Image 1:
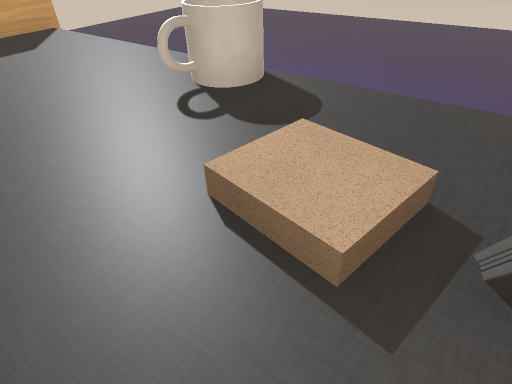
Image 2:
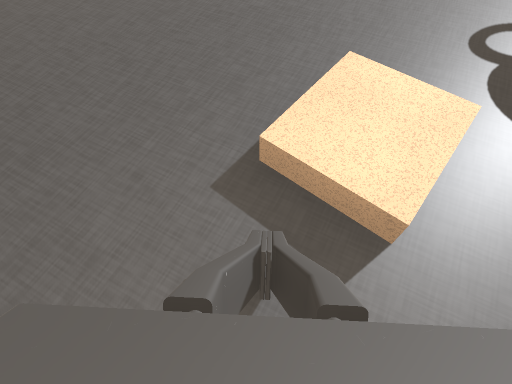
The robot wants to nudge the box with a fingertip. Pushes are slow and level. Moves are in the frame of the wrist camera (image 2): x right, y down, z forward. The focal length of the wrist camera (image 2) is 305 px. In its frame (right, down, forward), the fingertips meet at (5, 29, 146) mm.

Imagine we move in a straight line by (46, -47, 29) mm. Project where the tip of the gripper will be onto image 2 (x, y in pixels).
(345, 160)

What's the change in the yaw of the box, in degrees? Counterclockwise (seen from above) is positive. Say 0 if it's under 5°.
0
